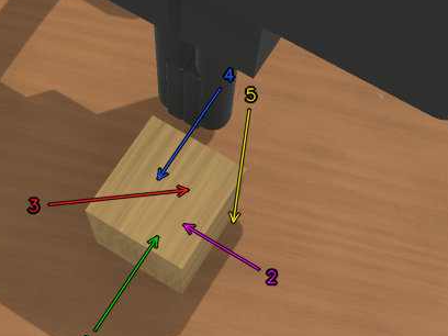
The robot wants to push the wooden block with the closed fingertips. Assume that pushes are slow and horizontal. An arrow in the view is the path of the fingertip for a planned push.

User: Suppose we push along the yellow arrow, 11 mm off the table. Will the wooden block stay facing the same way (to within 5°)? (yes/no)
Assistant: no

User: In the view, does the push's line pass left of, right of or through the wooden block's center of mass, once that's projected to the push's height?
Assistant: Right of it

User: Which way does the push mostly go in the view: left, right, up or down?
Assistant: down

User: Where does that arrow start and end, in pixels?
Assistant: From (249, 109) to (233, 222)
